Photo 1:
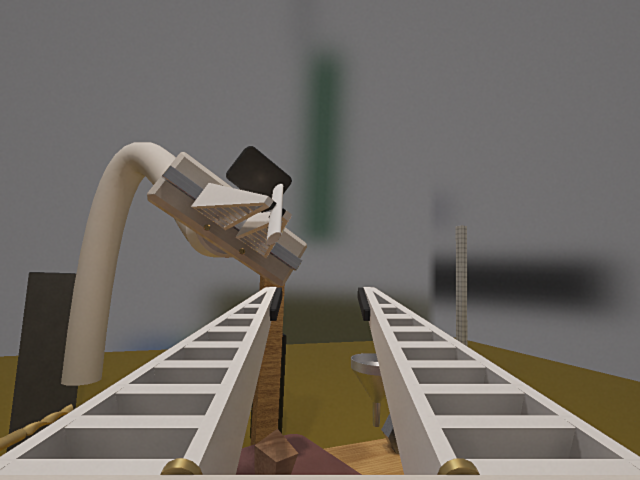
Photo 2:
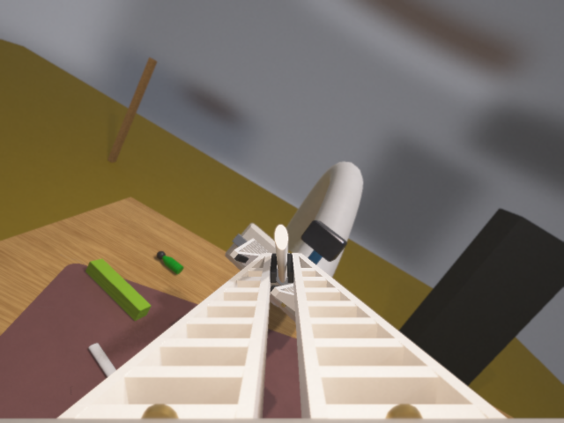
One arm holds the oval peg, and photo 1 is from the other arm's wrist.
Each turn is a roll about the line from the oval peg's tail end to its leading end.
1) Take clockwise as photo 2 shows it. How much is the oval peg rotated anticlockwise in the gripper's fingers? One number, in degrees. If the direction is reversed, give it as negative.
+4

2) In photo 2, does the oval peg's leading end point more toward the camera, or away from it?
Away
